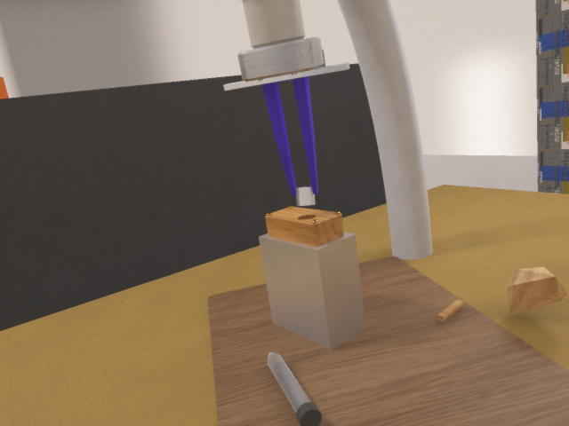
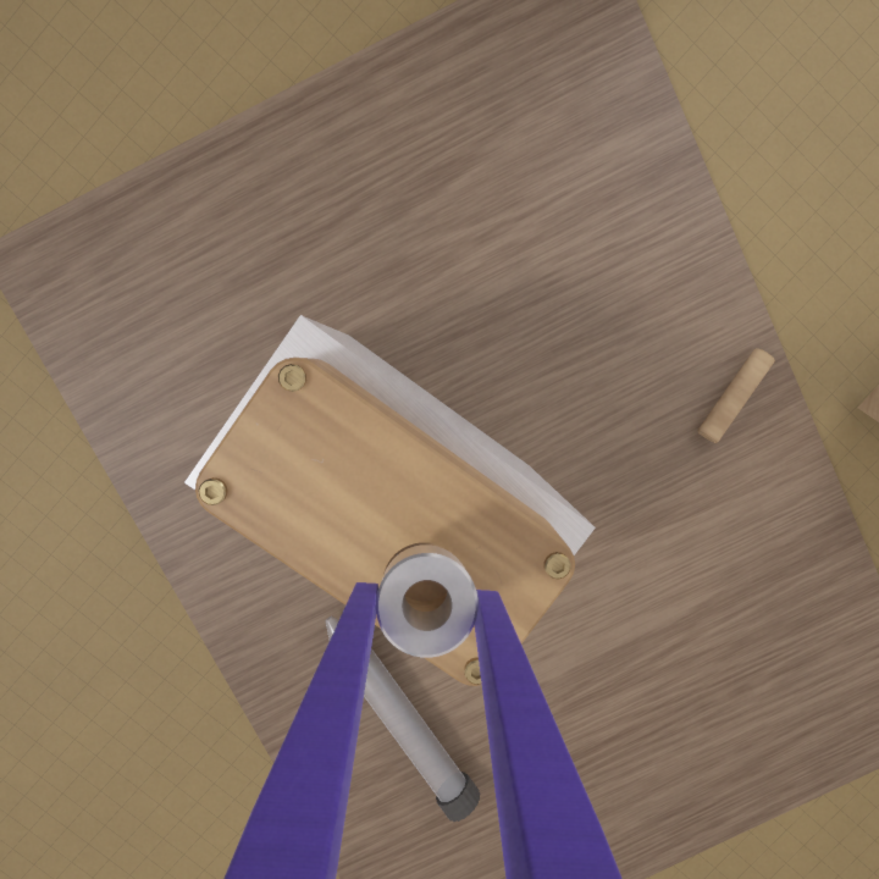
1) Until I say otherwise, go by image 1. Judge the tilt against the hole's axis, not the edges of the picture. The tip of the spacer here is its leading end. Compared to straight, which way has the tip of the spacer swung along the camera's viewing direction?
Toward the camera
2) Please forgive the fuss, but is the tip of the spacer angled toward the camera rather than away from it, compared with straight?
Yes
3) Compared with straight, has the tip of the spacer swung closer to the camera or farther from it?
closer
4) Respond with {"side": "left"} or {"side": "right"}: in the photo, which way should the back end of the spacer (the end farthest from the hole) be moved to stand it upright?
{"side": "left"}
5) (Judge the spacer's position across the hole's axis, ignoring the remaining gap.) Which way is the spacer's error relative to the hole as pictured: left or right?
Right
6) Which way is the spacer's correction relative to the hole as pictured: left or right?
Left
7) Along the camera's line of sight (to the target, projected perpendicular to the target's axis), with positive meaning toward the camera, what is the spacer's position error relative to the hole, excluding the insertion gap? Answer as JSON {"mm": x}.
{"mm": -2.7}
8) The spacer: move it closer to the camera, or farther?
Closer
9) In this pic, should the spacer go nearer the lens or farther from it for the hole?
Nearer
